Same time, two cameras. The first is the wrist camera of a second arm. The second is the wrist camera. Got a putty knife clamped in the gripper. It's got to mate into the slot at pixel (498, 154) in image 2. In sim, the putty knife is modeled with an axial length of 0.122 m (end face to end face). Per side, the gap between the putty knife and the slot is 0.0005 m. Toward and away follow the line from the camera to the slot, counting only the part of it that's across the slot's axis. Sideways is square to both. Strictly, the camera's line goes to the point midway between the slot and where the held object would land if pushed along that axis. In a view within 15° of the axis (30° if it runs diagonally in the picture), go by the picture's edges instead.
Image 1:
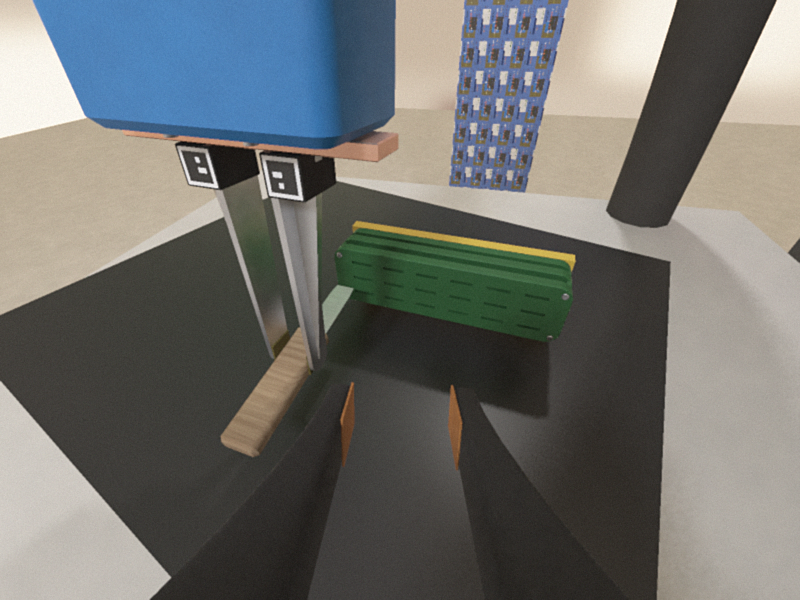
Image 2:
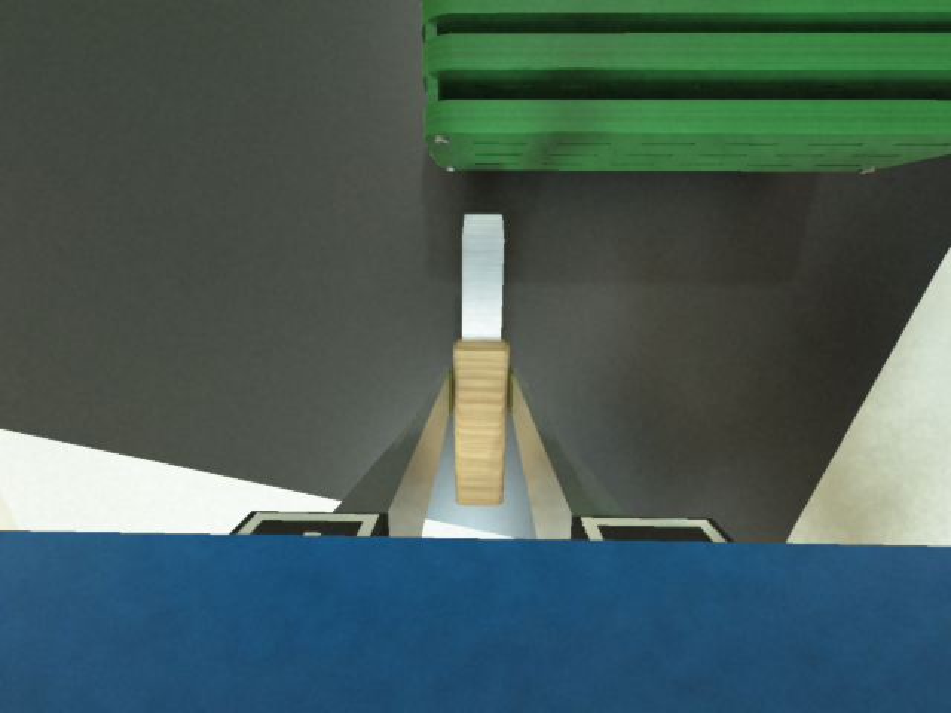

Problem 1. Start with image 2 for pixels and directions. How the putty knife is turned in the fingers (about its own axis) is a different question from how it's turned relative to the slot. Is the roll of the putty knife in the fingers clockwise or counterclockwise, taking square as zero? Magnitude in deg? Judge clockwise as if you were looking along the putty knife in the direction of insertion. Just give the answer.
0 degrees

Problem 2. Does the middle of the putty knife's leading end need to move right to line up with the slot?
Yes

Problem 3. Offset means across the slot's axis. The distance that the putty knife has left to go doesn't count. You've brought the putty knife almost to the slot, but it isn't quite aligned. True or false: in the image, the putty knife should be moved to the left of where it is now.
False

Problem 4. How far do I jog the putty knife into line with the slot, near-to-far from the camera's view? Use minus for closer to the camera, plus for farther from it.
+5 mm

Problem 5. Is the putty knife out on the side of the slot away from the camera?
No

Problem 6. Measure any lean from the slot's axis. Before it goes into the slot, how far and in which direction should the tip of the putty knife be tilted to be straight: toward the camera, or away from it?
6° away from the camera

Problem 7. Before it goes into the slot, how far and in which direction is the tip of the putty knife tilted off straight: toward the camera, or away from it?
6° toward the camera

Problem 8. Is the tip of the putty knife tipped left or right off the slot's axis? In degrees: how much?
0 degrees

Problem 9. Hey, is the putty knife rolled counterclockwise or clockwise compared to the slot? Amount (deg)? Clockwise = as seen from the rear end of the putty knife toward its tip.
0 degrees

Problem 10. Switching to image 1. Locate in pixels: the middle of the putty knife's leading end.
[345, 287]

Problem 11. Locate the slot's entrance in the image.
[363, 278]

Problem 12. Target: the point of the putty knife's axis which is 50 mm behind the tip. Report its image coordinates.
[311, 338]

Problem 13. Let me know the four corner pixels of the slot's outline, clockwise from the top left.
[353, 275], [372, 279], [372, 281], [353, 278]

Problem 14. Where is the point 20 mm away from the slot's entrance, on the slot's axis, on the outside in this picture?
[351, 294]

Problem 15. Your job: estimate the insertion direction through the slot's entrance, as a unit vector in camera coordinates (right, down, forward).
[0.33, -0.60, 0.73]

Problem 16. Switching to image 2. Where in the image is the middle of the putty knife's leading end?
[483, 214]

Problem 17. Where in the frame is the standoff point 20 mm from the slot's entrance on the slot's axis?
[497, 218]

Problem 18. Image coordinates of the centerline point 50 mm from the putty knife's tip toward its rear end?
[481, 353]

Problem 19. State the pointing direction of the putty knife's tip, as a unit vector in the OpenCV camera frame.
[0.01, -0.93, -0.36]

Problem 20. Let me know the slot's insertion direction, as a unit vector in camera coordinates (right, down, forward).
[0.01, -0.96, -0.26]

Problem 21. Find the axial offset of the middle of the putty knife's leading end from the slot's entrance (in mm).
19 mm

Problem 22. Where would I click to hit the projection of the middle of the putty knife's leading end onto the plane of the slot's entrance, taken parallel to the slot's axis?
[484, 151]

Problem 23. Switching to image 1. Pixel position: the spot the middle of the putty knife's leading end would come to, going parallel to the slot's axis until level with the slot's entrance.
[356, 272]
